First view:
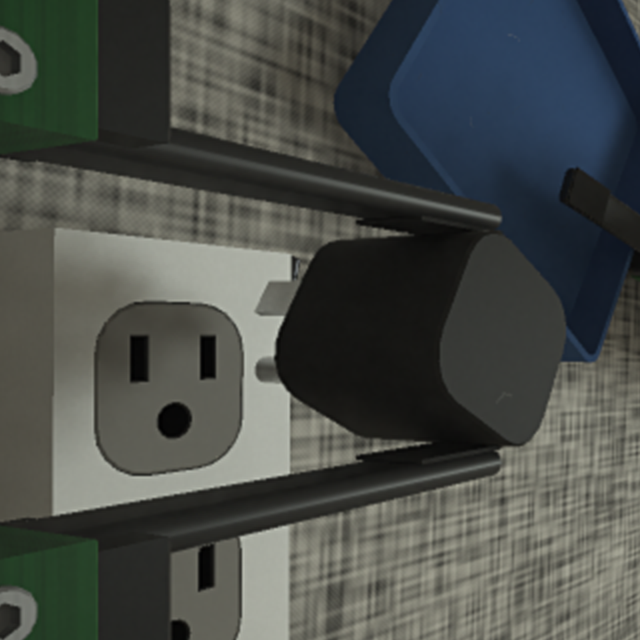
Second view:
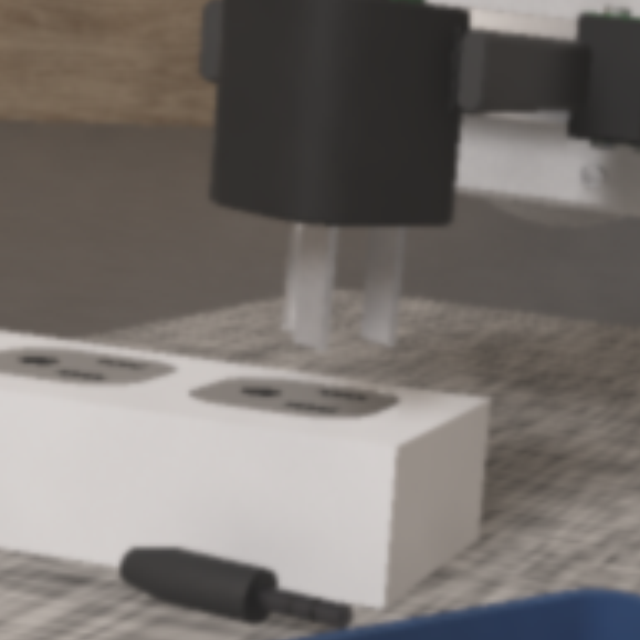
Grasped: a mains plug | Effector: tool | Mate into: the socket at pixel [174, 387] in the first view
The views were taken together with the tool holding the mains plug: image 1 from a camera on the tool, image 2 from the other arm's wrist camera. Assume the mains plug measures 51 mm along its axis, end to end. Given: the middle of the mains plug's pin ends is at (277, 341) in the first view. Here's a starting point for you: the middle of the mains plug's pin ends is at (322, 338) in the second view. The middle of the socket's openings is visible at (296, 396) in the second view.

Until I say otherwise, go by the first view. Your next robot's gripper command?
Turn the mains plug 29.0° counterclockwise, as seen from its back end. Shift the mains plug 8.8 mm down in the image and 10.9 mm towards the camera. Then guide it straight in.
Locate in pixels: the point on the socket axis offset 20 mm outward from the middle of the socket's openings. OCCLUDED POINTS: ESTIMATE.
(255, 391)
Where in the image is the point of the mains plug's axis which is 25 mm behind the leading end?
(384, 341)
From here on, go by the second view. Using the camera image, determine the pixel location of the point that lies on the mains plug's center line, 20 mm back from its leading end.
(333, 205)
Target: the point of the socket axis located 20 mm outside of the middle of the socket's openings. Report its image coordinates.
(305, 270)
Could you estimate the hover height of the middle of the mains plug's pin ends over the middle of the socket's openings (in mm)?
11.7
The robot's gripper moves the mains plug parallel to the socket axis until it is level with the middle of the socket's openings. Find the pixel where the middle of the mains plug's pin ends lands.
(317, 415)
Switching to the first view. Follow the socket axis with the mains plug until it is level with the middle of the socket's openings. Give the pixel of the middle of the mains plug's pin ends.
(232, 340)
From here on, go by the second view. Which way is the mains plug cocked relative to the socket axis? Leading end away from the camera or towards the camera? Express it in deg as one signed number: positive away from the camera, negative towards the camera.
0.7
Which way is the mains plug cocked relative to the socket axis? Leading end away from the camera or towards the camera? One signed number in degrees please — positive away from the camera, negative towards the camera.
0.7
